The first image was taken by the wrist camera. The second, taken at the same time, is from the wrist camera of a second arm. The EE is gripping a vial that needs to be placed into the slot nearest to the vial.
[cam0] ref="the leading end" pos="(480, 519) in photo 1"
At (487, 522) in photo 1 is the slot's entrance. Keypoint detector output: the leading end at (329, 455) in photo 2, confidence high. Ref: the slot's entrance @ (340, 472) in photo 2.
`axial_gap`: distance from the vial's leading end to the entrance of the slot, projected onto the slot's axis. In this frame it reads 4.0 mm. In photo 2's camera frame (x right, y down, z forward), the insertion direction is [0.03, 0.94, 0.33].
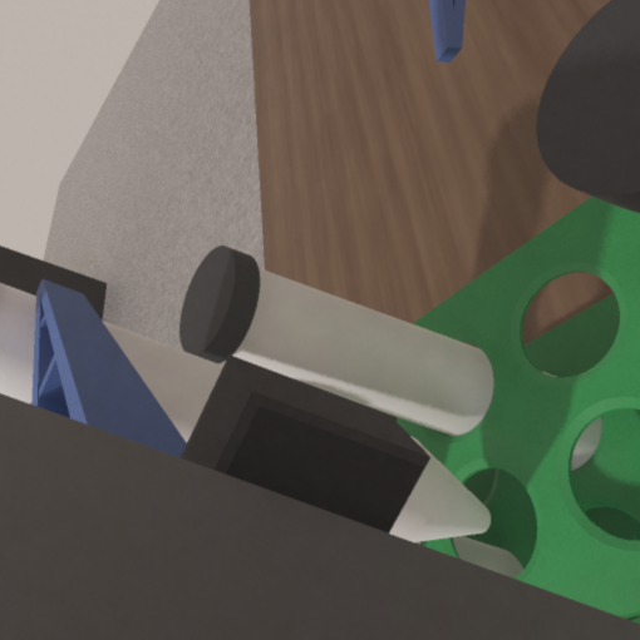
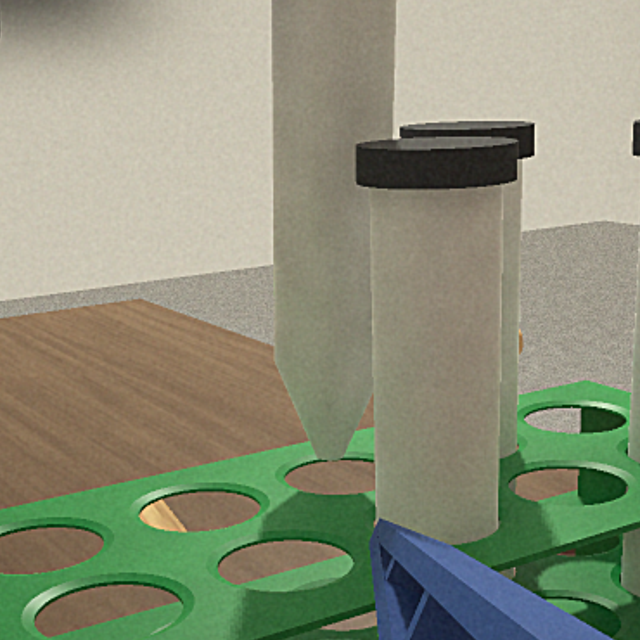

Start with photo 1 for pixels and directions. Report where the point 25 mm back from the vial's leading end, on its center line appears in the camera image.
(382, 483)
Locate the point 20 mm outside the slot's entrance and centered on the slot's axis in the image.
(411, 497)
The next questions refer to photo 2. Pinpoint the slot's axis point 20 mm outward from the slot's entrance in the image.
(338, 385)
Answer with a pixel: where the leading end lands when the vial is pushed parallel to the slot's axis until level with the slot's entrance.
(330, 472)
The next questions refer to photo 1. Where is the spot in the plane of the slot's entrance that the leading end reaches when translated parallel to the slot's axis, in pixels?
(495, 523)
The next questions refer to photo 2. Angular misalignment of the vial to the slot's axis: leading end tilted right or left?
Left
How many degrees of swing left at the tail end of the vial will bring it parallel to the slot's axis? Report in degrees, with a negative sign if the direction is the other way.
2
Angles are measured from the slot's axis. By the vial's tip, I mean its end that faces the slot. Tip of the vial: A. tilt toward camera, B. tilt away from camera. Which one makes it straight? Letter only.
A
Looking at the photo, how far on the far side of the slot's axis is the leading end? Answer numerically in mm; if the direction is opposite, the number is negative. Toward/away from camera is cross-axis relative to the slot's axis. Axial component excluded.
-0.4
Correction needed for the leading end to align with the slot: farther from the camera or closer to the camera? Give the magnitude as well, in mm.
0.4 mm farther
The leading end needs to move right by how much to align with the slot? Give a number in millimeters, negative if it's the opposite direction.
2.3
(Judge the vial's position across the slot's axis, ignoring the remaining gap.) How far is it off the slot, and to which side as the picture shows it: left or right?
2.3 mm to the left
